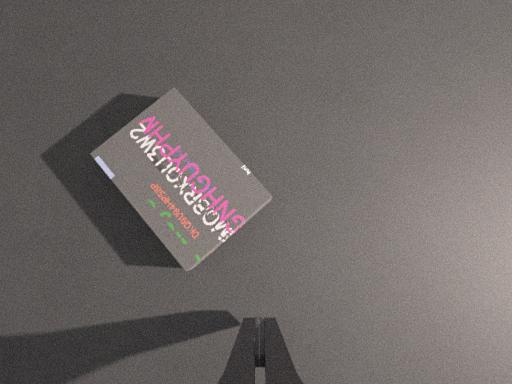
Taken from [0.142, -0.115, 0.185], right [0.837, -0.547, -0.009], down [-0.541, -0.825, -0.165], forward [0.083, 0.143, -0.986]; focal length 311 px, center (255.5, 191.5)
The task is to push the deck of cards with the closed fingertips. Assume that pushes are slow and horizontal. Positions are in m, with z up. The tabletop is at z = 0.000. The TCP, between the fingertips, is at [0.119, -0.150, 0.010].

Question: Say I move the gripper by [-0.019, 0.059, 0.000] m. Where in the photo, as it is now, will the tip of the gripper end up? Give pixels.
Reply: [173, 249]

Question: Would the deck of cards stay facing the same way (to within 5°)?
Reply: No
